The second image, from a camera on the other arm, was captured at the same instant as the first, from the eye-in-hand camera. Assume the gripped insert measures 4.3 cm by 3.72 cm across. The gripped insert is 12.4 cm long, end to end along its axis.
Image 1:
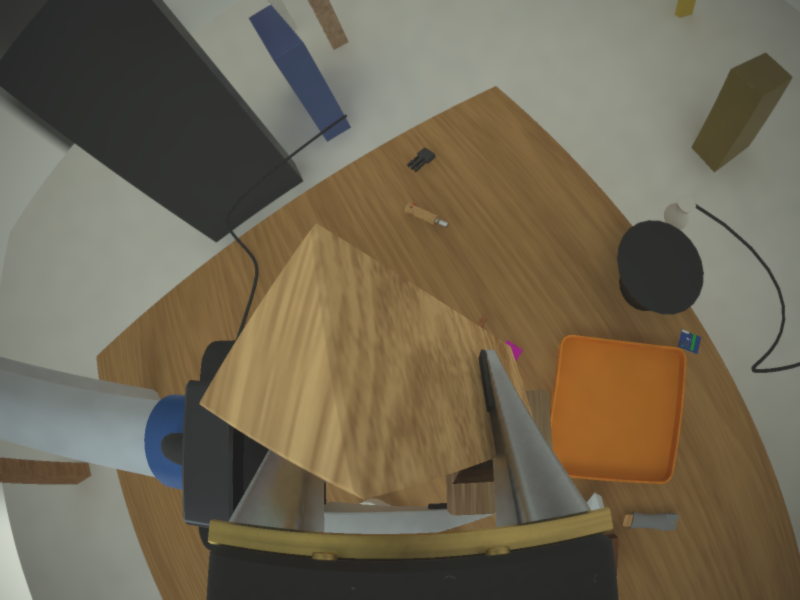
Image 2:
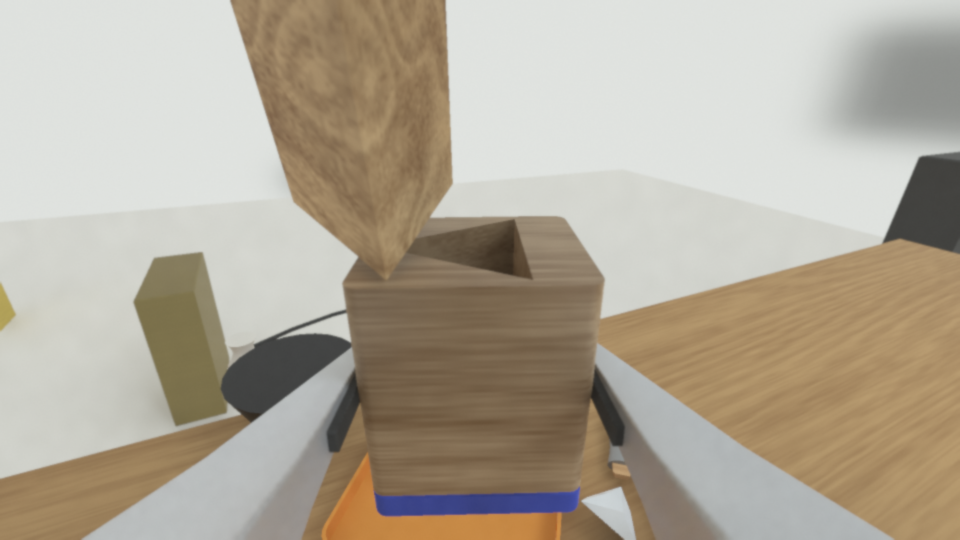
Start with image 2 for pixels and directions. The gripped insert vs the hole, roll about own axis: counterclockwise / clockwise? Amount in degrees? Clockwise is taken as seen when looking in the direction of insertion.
17° clockwise
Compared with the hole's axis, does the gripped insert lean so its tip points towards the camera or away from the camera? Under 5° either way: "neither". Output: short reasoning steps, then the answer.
If it were straight, the gripped insert would be seen about 73° from end-on
It's seen about 57° from end-on
Its back end leans 73 - 57 = 16° towards the camera, so its tip points away from the camera
=> away
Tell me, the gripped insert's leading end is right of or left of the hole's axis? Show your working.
Tip at (379, 219), hole at (473, 244)
Gap along the axis ≈ 6.6 mm
Pushed straight in, it lands at (381, 243)
Its miss has a component of 91.5 px left
Scale that way ≈ 3.89 px/mm
Offset = 91.5 / 3.89 = 23.5 mm
=> left
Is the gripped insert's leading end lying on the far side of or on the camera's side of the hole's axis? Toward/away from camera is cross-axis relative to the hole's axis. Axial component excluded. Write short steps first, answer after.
Tip at (379, 219), hole at (473, 244)
Gap along the axis ≈ 6.6 mm
Pushed straight in, it lands at (381, 243)
Its miss has a component of 5.8 px away from the camera
Scale that way ≈ 1.35 px/mm
Offset = 5.8 / 1.35 = 4.3 mm
=> far side
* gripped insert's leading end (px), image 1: (499, 401)
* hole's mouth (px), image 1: (499, 454)
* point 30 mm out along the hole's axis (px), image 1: (499, 460)
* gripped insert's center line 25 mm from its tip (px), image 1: (481, 399)
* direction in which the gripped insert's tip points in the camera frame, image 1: [0.51, 0.28, 0.81]
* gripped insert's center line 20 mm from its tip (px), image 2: (366, 144)
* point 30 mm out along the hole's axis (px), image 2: (471, 122)
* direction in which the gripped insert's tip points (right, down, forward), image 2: [-0.01, 0.76, 0.65]
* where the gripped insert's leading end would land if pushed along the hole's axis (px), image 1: (499, 402)
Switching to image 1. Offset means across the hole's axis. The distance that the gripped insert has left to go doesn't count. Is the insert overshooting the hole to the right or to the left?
right
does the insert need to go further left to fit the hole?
yes
